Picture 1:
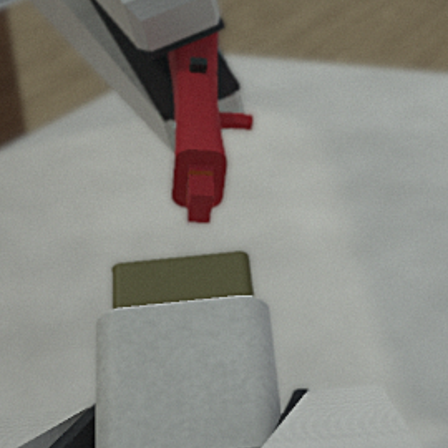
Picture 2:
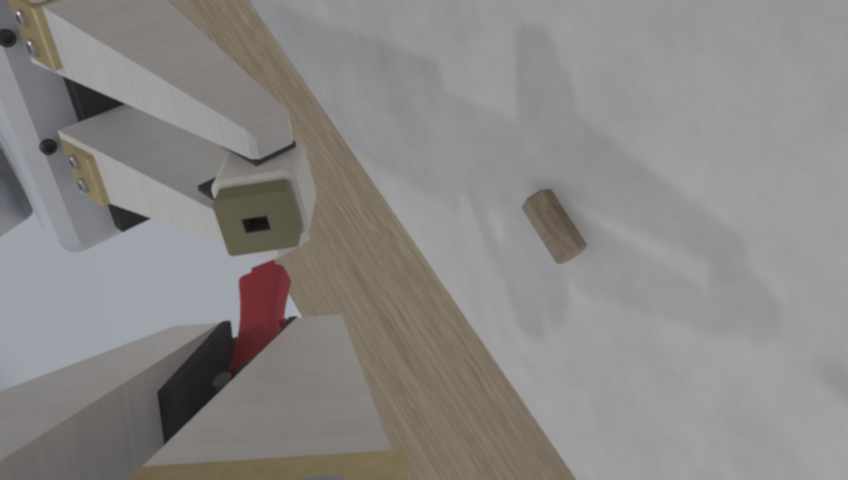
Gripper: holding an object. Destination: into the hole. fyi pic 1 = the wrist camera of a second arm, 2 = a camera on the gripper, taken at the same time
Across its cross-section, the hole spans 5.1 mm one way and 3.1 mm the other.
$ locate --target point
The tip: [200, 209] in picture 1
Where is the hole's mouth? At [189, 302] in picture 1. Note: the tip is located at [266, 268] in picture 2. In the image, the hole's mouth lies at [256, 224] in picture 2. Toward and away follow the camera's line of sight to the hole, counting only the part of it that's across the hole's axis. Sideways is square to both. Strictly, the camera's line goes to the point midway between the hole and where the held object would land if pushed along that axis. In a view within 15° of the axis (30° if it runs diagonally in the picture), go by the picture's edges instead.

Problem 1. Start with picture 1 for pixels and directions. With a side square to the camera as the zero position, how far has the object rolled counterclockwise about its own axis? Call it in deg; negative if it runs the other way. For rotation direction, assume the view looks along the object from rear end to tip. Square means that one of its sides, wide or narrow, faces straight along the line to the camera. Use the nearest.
6
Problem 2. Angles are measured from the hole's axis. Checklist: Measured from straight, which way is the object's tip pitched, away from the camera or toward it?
The tip is pitched 6° toward the camera.
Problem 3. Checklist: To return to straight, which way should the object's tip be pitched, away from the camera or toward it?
The tip should be pitched 6° away from the camera.
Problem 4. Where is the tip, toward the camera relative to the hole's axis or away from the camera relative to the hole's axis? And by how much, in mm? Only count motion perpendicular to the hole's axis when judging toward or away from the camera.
Away, 4.0 mm
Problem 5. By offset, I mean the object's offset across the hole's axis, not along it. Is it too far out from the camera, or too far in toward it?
Too far out from the camera, 4.0 mm.
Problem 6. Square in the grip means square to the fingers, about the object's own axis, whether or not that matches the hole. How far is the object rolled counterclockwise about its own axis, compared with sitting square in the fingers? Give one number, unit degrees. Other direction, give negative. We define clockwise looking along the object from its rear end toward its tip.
16
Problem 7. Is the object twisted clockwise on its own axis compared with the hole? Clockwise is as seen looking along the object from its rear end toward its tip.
No
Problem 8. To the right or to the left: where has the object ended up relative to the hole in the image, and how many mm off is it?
To the right, 1.8 mm
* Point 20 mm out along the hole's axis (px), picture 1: [181, 158]
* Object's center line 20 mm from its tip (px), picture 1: [195, 98]
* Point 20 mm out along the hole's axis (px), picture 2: [238, 277]
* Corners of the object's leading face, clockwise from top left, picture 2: [251, 267], [274, 258], [280, 269], [257, 278]
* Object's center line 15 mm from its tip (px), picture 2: [262, 313]
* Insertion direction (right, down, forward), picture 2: [-0.03, -0.51, 0.86]
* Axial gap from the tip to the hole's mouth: 15.8 mm
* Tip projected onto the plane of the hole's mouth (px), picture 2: [277, 227]
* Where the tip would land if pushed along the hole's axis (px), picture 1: [207, 323]
